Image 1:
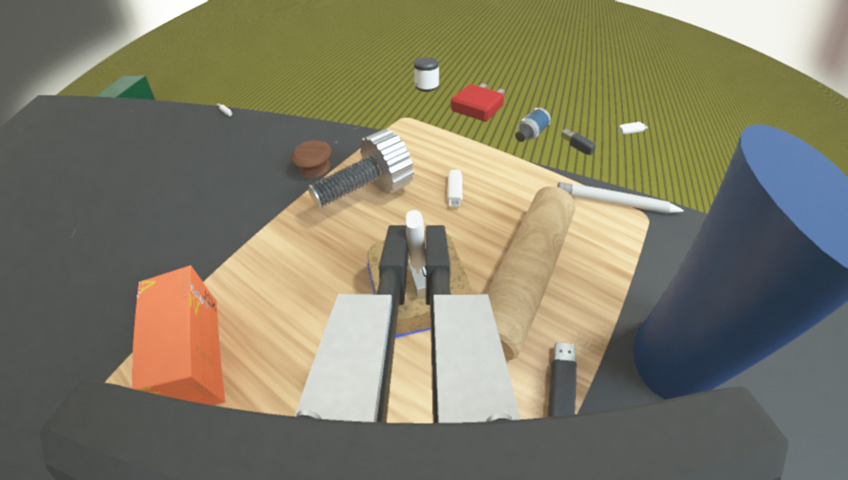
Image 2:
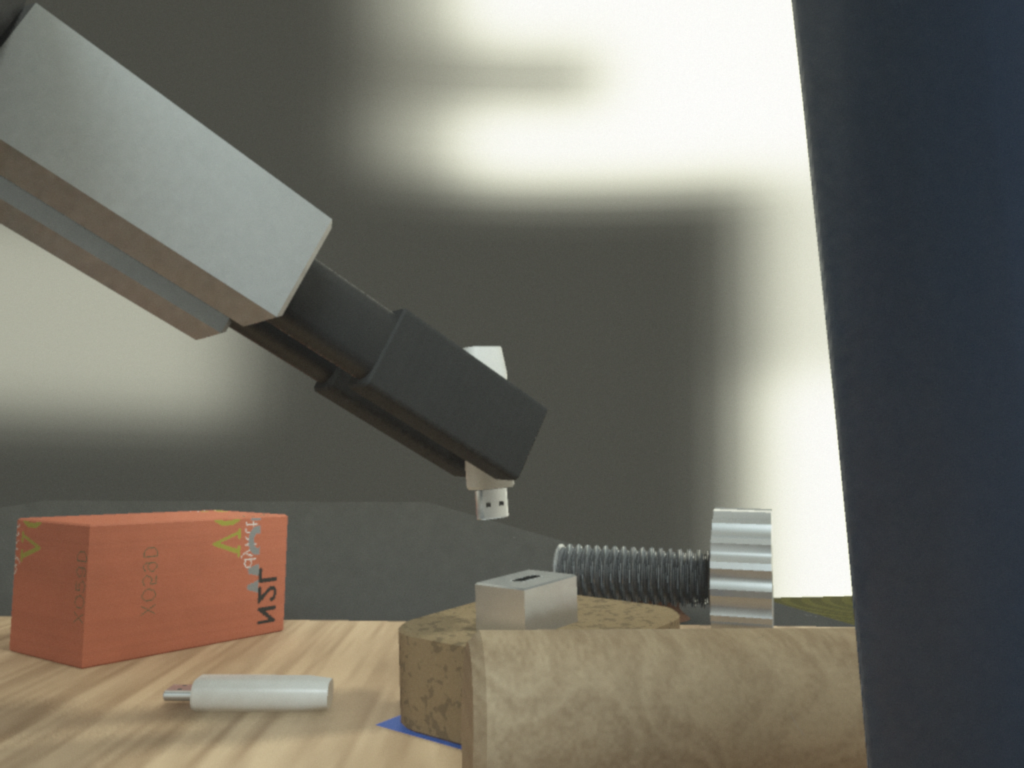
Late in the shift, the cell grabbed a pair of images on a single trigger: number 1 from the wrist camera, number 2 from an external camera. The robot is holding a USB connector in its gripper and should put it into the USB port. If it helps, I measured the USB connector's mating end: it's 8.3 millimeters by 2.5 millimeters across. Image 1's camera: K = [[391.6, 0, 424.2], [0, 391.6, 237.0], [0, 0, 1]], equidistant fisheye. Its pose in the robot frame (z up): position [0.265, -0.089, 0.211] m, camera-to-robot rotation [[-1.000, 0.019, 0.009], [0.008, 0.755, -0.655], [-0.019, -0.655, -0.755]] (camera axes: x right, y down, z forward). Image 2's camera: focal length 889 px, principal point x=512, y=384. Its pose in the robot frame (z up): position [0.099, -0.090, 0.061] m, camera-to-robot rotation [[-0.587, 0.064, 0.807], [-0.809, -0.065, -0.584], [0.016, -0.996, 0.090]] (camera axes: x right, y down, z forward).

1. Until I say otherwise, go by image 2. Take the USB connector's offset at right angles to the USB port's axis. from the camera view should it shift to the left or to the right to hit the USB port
to the right

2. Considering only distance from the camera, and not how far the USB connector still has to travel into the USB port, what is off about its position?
It is too close to the camera

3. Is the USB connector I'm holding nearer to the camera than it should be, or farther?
It's nearer than it should be.

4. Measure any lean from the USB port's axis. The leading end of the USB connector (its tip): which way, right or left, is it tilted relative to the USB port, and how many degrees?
Right, 2°

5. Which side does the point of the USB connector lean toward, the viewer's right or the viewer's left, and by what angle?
The viewer's right, 2°

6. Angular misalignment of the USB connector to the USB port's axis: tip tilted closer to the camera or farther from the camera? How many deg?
closer, 1°

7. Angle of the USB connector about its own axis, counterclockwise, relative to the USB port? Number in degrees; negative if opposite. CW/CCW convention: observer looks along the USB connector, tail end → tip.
-16
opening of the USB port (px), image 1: x=424, y=270
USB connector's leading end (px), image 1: x=418, y=267
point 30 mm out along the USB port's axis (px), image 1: x=424, y=238
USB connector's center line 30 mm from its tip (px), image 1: x=415, y=232
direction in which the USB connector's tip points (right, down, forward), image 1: [0.04, 0.59, 0.81]
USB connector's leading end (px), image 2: x=492, y=518
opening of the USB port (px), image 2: x=526, y=578
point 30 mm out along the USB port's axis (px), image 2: x=522, y=449
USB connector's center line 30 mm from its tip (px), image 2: x=484, y=389
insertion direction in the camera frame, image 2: [0.03, 1.00, -0.04]
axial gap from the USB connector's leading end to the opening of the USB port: 14.3 mm
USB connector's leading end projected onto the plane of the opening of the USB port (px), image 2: x=494, y=580
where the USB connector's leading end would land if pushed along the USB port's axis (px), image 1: x=419, y=281
